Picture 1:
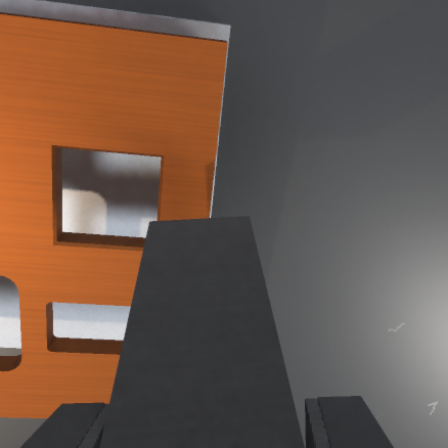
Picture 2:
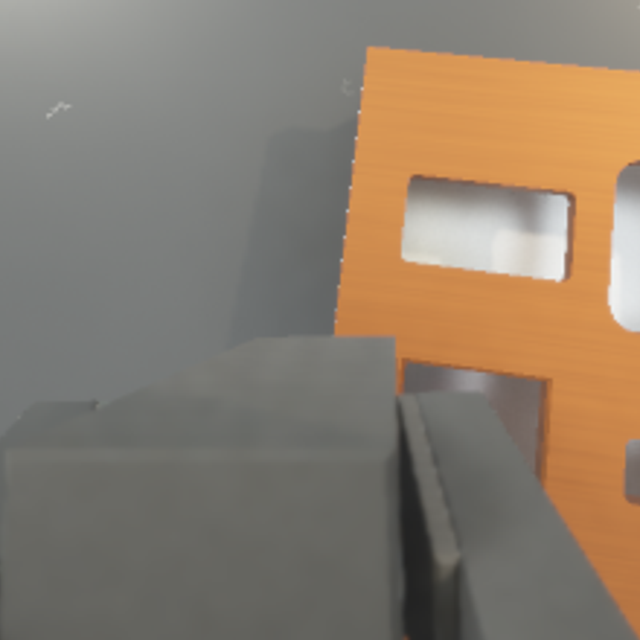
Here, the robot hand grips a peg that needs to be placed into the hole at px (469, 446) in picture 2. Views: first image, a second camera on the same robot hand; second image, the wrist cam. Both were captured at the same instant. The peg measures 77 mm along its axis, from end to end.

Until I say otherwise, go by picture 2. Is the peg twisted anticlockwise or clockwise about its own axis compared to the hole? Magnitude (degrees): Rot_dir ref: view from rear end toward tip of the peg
Anticlockwise, 8°

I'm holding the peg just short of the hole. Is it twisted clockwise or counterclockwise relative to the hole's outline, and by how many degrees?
Counterclockwise, 8 degrees.

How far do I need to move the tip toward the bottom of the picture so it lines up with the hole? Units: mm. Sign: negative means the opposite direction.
8.0

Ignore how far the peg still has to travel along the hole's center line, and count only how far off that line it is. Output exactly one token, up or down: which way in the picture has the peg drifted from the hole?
up
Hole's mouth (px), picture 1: (107, 201)
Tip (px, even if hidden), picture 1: (202, 261)
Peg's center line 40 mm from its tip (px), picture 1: (204, 395)
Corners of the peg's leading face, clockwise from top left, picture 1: (152, 222), (246, 217), (248, 297), (160, 303)
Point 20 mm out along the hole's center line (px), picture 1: (90, 238)
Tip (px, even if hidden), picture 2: (328, 408)
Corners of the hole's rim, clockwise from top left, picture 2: (405, 362), (548, 382), (537, 535), (390, 511)
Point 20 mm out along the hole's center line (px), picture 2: (483, 478)
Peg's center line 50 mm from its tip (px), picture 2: (275, 510)
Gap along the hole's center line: 16.5 mm
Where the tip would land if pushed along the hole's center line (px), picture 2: (336, 391)
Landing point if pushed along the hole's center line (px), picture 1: (202, 229)

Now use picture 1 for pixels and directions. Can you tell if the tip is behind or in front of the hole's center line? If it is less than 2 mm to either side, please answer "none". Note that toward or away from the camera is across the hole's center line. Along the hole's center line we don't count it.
Behind
